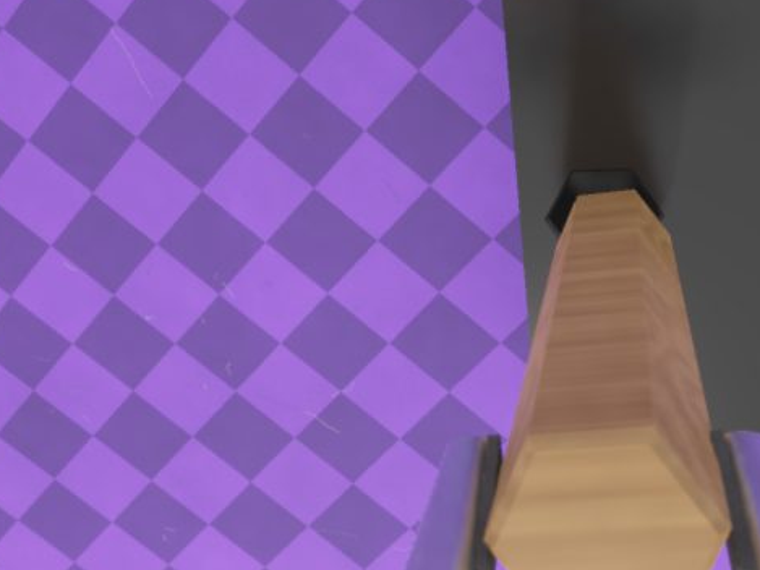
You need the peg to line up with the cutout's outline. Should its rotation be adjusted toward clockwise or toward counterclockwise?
It should be adjusted toward clockwise.

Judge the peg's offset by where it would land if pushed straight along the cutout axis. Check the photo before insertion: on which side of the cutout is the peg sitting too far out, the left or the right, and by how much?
The right, 1.7 mm

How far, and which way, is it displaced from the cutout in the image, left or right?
1.7 mm right

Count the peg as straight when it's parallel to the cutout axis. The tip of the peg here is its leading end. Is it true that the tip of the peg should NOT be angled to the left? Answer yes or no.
no

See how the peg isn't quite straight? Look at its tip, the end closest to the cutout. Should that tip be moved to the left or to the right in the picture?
Left

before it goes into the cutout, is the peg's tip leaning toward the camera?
no

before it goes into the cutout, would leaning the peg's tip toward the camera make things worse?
no

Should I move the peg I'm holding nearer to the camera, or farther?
I should move it nearer.

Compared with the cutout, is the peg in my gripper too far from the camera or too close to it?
It's too far from the camera.
